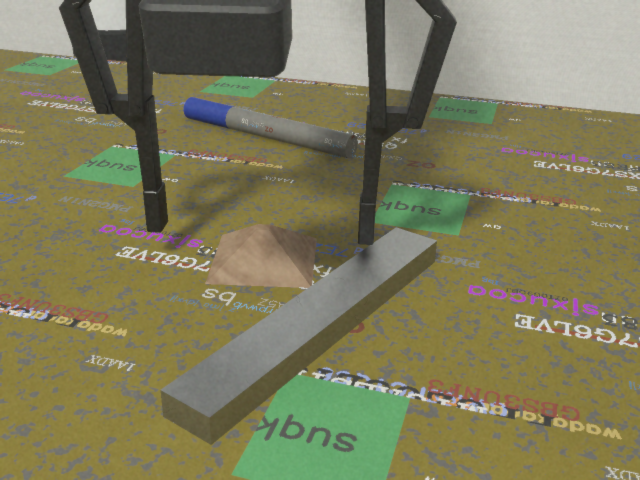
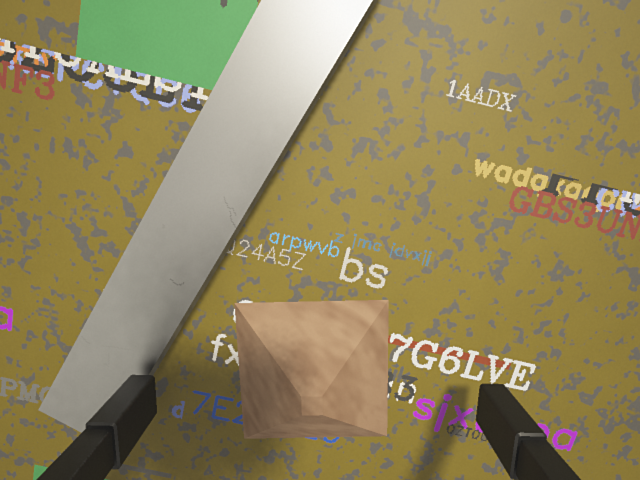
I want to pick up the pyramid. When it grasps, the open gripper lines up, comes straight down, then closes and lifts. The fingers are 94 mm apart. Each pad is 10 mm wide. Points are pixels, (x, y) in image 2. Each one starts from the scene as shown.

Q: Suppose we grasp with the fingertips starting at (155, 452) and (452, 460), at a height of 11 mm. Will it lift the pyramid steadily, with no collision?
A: No.

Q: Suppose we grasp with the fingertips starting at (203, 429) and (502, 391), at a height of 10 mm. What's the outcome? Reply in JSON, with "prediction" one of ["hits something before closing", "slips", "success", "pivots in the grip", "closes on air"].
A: {"prediction": "slips"}
